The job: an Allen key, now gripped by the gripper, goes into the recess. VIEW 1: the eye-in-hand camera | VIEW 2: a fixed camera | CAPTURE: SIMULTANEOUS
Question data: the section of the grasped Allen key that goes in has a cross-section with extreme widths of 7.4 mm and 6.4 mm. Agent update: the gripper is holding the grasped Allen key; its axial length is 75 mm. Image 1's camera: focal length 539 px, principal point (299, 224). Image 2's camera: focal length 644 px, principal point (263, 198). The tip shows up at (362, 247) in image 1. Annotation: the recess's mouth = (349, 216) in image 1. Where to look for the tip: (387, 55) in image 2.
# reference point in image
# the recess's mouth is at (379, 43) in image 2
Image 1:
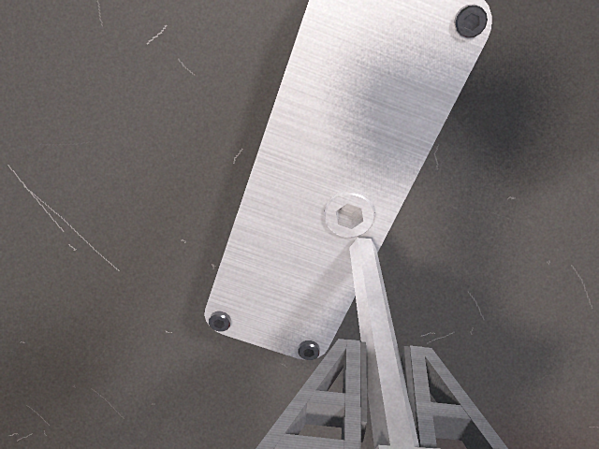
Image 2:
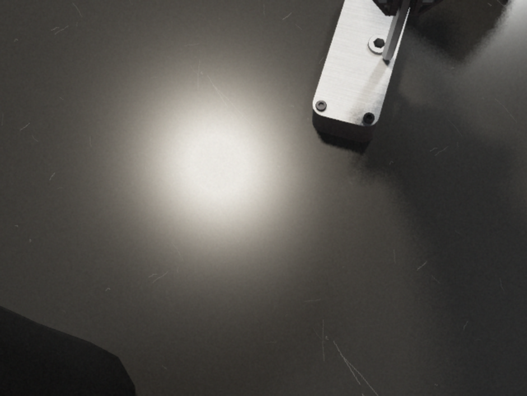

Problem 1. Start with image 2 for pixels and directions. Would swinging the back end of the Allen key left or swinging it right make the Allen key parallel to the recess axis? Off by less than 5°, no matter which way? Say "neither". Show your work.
Tip at (387, 55)
30 mm back along its center line: (397, 25)
If it were straight, that would be at (394, 28)
The difference has a component of 2.2 px right
At about 1.8 px/mm, that's 2.2 / 1.8 = 1.2 mm
Its back end leans asin(1.2 / 30) = 2° that way, so its tip points left
=> neither

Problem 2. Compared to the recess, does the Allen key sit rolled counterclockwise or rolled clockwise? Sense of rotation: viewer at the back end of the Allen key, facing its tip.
Counterclockwise

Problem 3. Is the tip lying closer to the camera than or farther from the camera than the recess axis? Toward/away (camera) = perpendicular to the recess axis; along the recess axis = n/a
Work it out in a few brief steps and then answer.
Image 2: tip at (387, 55), recess at (379, 43)
Image 1: tip at (362, 247), recess at (349, 216)
Let g be the gap along the axis, d the offset away from image 2's camera, and s the offset to the right in image 2
s ≈ 6.5 mm
In image 2 it looks -6.5 mm out along the axis: 0.53 g + 0.85 d - 0.01 s = -6.5
In image 1 it looks 8.5 mm out along the axis: 0.48 g - 0.83 d + 0.29 s = 8.5
Solving: g = 0.3 mm, d = -7.8 mm
=> Closer

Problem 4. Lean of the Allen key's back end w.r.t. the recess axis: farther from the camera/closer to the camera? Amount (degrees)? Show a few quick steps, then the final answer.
If it were straight, the Allen key would be seen about 31° from end-on
It's seen about 35° from end-on
Its back end leans 35 - 31 = 4° farther from the camera, so its tip points closer to the camera
=> Farther, 4°
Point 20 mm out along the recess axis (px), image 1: (349, 257)
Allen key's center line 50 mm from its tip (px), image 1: (384, 375)
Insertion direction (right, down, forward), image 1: [0.08, -0.49, 0.87]
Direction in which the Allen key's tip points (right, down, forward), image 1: [0.02, -0.44, 0.90]
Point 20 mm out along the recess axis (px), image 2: (383, 24)
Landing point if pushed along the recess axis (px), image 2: (387, 56)
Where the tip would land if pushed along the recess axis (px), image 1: (362, 247)

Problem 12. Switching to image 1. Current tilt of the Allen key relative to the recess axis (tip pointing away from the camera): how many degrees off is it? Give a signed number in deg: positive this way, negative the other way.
+3

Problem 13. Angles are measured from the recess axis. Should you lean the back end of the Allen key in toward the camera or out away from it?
away
